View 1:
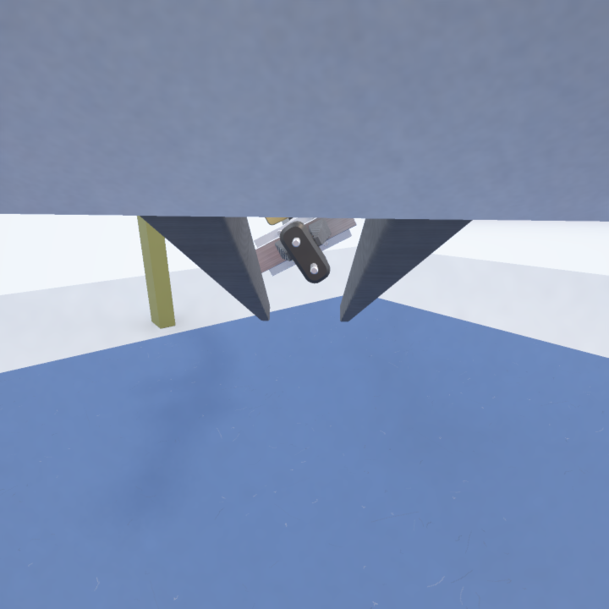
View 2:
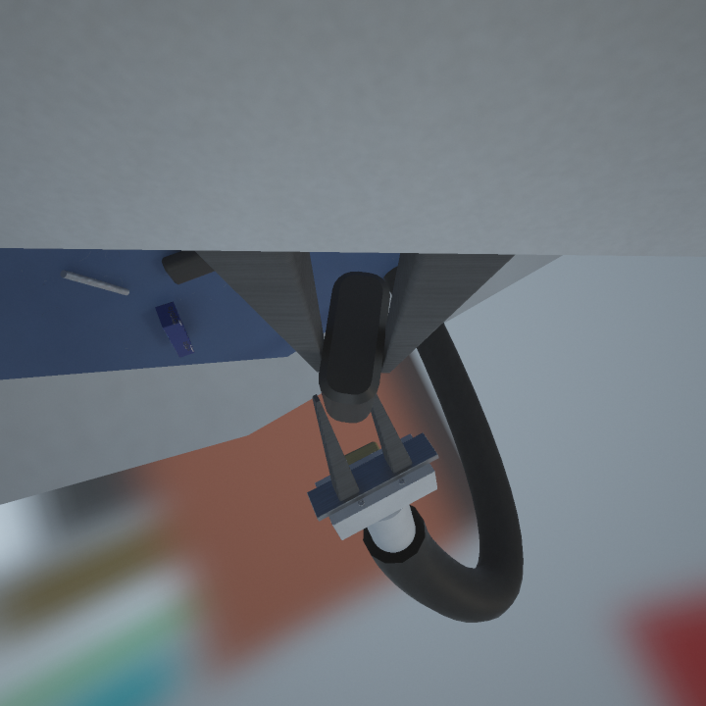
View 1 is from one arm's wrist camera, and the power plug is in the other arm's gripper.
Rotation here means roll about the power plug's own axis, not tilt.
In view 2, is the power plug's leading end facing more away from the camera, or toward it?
away
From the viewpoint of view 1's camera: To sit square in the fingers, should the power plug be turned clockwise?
yes
